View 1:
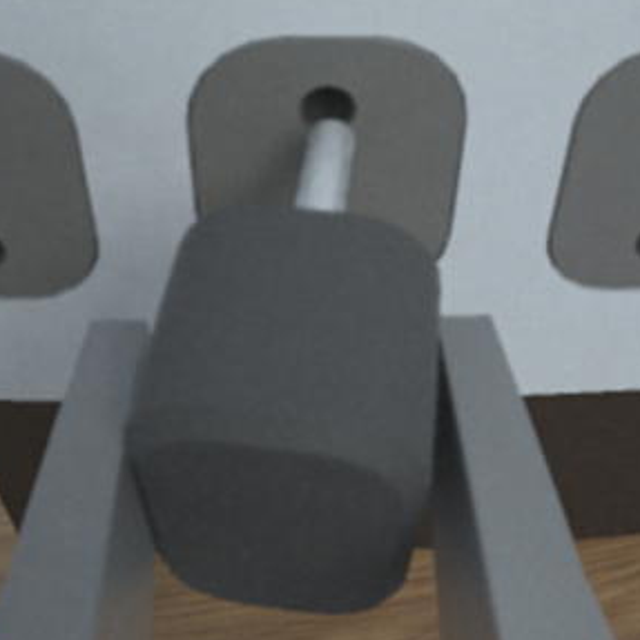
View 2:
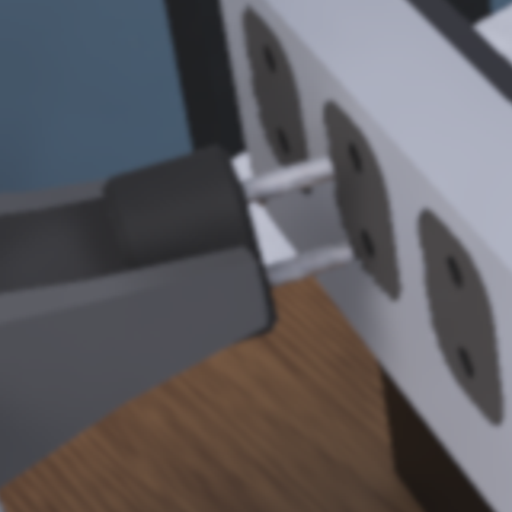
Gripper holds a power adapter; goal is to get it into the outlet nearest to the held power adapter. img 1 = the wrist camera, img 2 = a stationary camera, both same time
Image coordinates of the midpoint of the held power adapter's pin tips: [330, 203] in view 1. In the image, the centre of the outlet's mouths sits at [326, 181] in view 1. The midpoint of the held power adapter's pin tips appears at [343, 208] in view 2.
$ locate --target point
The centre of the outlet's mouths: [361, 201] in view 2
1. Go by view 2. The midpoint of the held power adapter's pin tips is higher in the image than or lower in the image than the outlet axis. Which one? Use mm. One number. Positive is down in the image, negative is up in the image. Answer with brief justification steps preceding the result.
Tip at [343, 208], outlet at [361, 201]
Gap along the axis ≈ 3.7 mm
Pushed straight in, it lands at [362, 202]
Its miss has a component of 1.0 px down in the image
Scale that way ≈ 5.55 px/mm
Offset = 1.0 / 5.55 = 0.2 mm
=> 0.2
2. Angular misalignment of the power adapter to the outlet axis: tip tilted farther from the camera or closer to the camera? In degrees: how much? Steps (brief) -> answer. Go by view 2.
If it were straight, the power adapter would be seen about 75° from end-on
It's seen about 84° from end-on
Its tail end leans 84 - 75 = 9° farther from the camera, so its tip points closer to the camera
=> 9° closer
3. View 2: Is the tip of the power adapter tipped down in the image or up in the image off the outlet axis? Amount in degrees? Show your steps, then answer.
Tip at [343, 208]
30 mm back along its center line: [178, 259]
If it were straight, that would be at [183, 264]
The difference has a component of 6.2 px up in the image
At about 5.71 px/mm, that's 6.2 / 5.71 = 1.1 mm
Its tail end leans asin(1.1 / 30) = 2° that way, so its tip points down in the image
=> 2° down
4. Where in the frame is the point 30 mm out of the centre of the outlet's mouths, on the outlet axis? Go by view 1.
[339, 403]
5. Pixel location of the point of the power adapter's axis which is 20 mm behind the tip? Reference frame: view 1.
[305, 355]
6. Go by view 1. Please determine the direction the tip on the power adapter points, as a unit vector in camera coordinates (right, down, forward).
[0.14, -0.73, 0.67]
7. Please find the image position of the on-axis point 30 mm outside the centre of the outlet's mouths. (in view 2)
[203, 256]
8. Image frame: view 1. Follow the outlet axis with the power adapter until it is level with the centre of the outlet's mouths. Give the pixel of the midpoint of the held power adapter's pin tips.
[329, 181]
